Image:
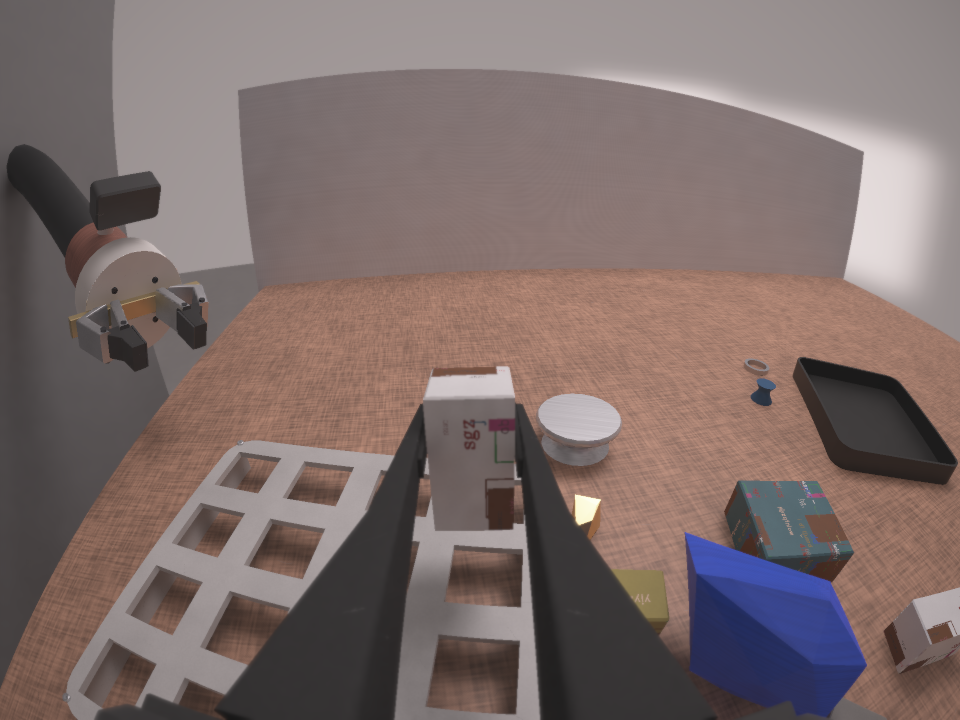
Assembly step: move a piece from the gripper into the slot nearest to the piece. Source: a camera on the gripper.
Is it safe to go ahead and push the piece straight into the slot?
Not yet. Tilt the piece's back end 9° toward the camera, pivoting on its tip. Roll it 5° clockwise, as seen from its back end. Shift the piece 5 mm right and 6 mm toward the camera. Then guide it straight in.
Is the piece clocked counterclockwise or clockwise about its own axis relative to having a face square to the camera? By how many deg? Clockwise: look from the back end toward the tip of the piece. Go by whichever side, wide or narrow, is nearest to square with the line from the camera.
clockwise, 2°
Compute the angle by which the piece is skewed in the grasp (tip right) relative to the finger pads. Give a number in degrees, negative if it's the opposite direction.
+2
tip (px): (474, 508)
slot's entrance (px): (485, 575)
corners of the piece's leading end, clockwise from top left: (442, 489), (507, 488), (511, 529), (437, 531)
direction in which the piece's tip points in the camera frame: [0.03, 0.95, 0.31]
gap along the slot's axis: 36 mm
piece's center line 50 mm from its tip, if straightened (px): (473, 397)
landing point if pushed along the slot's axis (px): (475, 564)
